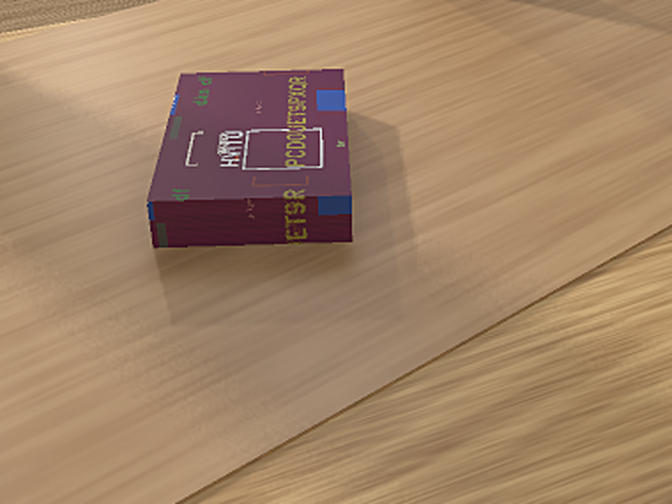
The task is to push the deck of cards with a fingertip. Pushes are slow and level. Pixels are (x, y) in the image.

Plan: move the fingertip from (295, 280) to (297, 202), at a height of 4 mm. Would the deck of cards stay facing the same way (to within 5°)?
No
